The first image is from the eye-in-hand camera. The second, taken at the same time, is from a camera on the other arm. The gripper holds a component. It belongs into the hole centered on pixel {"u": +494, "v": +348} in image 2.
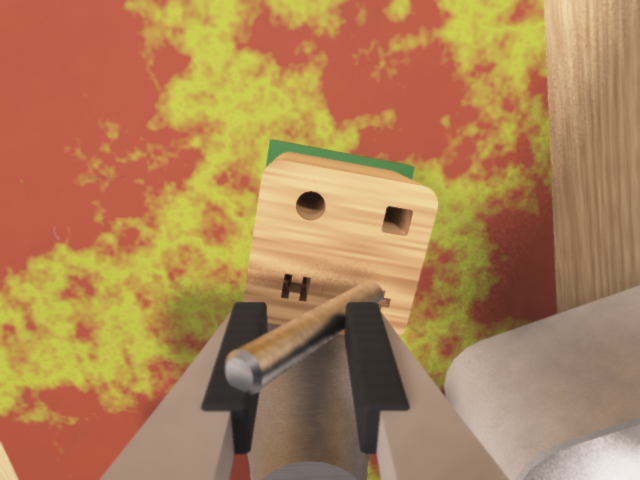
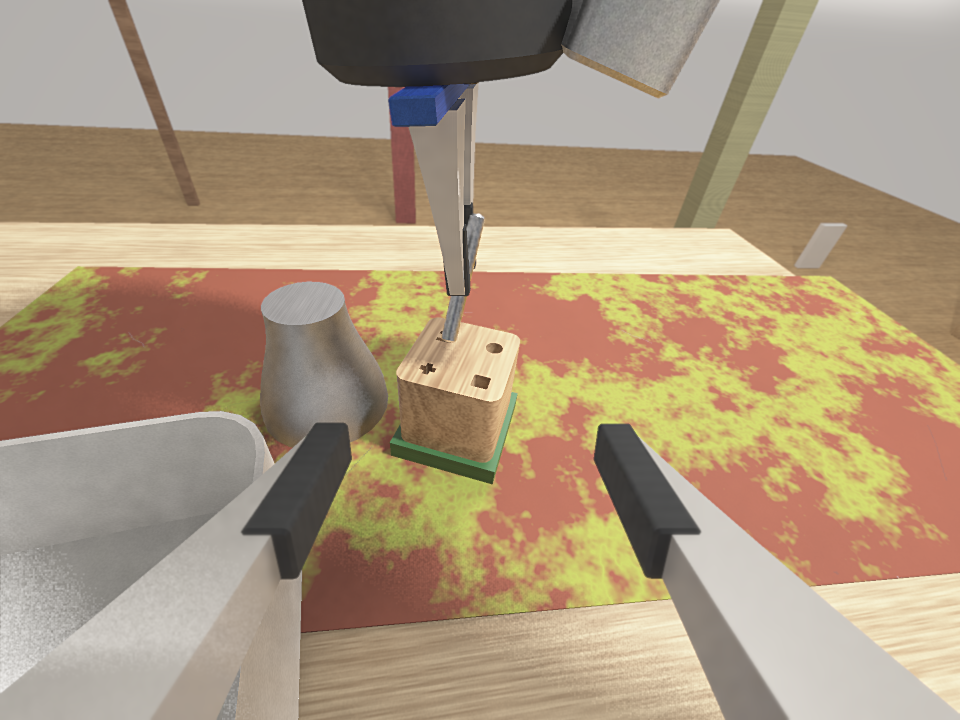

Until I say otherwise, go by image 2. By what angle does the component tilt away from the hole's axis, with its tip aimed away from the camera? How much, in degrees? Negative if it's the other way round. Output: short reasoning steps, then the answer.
If it were straight, the component would be seen about 51° from end-on
It's seen about 80° from end-on
Its tail end leans 80 - 51 = 29° farther from the camera, so its tip points closer to the camera
=> -29
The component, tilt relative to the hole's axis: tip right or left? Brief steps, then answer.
Tip at (448, 341)
50 mm back along its center line: (476, 218)
If it were straight, that would be at (451, 225)
The difference has a component of 21.4 px right
At about 2.74 px/mm, that's 21.4 / 2.74 = 7.8 mm
Its tail end leans asin(7.8 / 50) = 9° that way, so its tip points left
=> Left
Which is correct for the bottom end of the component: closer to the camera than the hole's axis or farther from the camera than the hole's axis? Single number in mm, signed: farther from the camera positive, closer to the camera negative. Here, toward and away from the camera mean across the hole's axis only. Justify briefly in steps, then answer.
Tip at (448, 341), hole at (494, 348)
Gap along the axis ≈ 13.1 mm
Pushed straight in, it lands at (447, 364)
Its miss has a component of 20.1 px closer to the camera
Scale that way ≈ 1.45 px/mm
Offset = 20.1 / 1.45 = 13.9 mm
=> -13.9
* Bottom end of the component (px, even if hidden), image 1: (371, 293)
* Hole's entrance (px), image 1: (310, 205)
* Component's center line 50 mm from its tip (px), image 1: (245, 371)
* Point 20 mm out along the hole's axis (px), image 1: (311, 222)
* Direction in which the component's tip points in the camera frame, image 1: [0.48, -0.10, 0.87]
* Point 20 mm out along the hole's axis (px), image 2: (498, 312)
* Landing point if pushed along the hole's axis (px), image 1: (364, 274)
